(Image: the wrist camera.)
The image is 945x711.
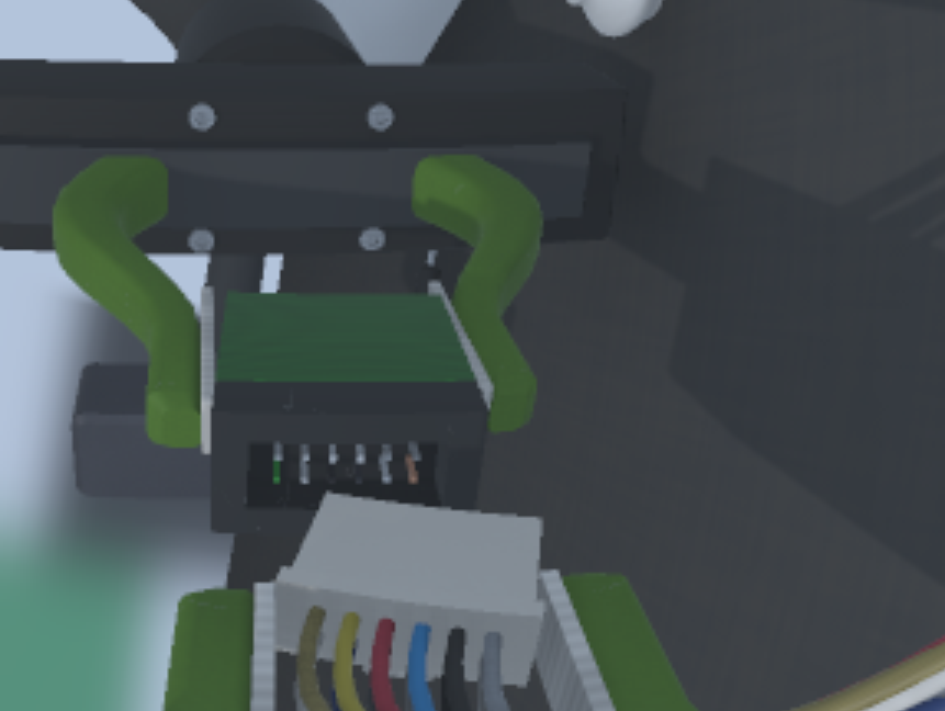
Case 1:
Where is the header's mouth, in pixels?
(347, 477)
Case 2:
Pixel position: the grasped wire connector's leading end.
(429, 538)
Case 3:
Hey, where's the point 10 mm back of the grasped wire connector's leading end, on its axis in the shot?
(412, 602)
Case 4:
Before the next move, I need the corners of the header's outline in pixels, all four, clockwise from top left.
(247, 442), (450, 442), (442, 507), (245, 508)
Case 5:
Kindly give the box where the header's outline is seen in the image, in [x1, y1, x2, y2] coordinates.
[245, 442, 450, 508]
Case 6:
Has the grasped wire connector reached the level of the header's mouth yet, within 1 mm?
No
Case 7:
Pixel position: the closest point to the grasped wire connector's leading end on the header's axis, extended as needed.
(354, 538)
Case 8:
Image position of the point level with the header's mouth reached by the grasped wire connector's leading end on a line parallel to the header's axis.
(415, 478)
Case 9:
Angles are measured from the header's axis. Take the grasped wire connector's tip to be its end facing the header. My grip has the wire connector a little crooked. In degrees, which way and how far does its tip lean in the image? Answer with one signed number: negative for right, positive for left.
-16°
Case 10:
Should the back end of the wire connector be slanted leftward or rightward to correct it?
It should be slanted rightward.
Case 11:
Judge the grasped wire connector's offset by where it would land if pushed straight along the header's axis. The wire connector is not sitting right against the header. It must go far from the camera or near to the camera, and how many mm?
Near to the camera, by 1.8 mm.
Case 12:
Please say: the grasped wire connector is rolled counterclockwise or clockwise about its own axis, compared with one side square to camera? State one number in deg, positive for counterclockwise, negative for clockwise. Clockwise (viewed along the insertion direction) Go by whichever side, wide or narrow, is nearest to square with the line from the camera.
+5
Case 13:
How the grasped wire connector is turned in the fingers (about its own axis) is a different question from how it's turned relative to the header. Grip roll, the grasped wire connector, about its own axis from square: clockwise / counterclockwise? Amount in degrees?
0°
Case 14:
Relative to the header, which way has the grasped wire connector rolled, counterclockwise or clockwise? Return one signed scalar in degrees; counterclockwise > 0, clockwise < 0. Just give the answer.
0
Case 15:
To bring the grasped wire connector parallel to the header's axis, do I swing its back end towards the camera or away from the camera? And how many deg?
Away, 4°
